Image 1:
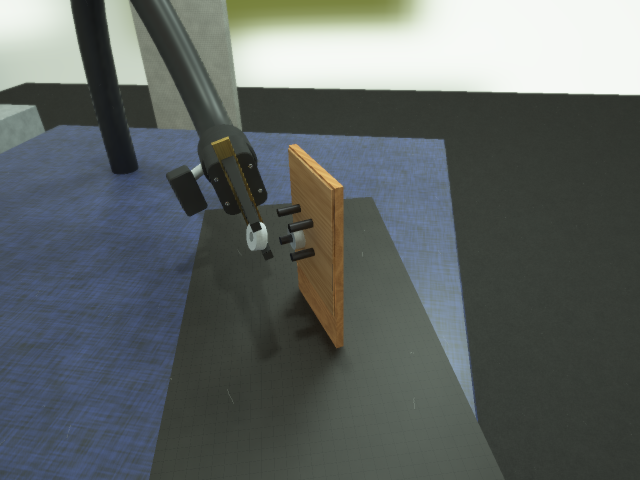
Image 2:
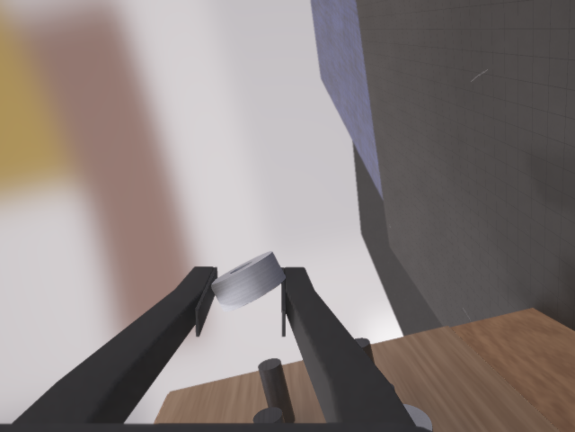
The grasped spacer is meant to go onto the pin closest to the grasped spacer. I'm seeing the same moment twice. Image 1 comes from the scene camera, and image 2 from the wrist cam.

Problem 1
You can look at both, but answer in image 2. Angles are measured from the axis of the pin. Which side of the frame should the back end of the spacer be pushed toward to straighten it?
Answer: Right

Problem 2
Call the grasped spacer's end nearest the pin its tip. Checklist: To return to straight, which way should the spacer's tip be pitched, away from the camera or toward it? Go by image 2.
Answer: The tip should be pitched 7° away from the camera.

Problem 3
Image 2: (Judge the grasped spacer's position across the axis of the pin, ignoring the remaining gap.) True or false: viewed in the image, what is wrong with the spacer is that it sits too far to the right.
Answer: True

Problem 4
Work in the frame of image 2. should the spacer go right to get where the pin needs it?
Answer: no

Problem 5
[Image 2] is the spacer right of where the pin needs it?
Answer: yes
